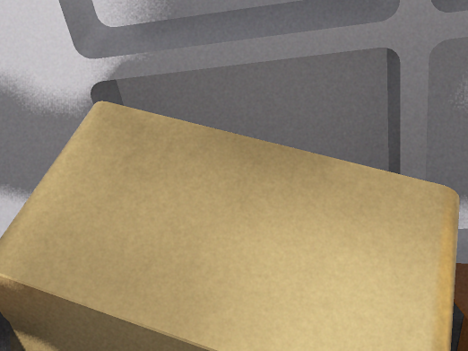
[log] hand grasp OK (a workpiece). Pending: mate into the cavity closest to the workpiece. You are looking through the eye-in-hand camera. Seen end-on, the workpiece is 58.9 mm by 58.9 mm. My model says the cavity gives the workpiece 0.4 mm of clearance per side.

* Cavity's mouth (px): (255, 188)
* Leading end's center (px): (252, 243)
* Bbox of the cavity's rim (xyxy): [86, 44, 400, 288]
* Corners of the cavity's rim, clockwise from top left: (86, 83), (400, 44), (400, 280), (154, 288)
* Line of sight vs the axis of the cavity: 38.8°
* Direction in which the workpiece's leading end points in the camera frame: [0.35, -0.69, 0.63]
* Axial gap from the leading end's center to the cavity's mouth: 16.6 mm
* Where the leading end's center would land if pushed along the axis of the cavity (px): (255, 188)
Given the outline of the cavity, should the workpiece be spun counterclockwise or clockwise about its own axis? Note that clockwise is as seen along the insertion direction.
Counterclockwise
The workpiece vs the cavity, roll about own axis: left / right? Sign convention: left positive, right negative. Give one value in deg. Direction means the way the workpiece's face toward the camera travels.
-13.1
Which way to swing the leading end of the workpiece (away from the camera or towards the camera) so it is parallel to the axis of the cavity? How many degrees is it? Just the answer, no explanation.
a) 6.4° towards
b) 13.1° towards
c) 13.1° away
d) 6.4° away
c
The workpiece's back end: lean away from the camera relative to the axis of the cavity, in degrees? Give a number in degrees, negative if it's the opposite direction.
+13.1
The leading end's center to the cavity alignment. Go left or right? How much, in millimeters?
Left, 0.1 mm
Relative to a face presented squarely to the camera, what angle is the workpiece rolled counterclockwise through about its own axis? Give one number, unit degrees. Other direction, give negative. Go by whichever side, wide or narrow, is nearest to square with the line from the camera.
+7.4
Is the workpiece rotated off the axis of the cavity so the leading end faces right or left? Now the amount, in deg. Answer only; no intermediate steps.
Right, 13.3°
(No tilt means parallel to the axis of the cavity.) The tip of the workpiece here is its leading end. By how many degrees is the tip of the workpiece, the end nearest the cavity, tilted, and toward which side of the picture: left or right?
13.3° to the right
